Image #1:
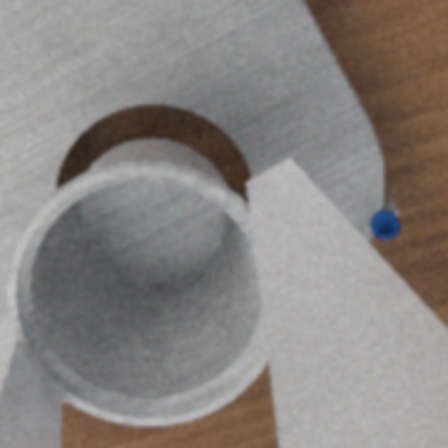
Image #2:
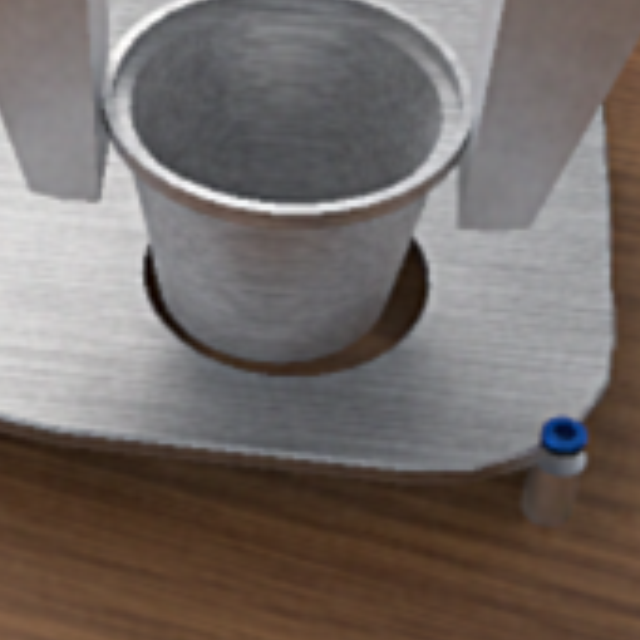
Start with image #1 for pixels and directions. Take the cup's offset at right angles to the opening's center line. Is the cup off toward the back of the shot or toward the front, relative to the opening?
Toward the back
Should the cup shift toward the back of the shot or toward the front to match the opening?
Toward the front
